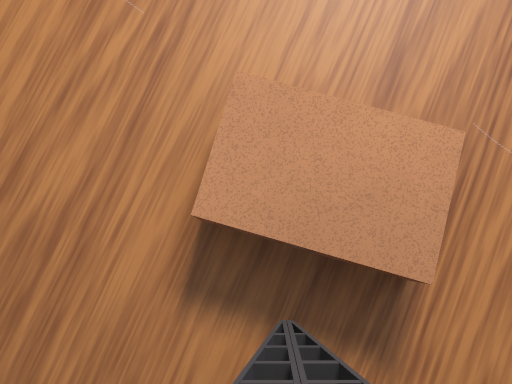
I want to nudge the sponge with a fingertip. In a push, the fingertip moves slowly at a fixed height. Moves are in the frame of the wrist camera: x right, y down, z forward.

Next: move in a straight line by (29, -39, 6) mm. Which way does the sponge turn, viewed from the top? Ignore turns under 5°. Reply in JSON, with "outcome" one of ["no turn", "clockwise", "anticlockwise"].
{"outcome": "anticlockwise"}

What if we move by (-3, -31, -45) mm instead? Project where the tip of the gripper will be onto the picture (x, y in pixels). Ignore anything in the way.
(288, 285)
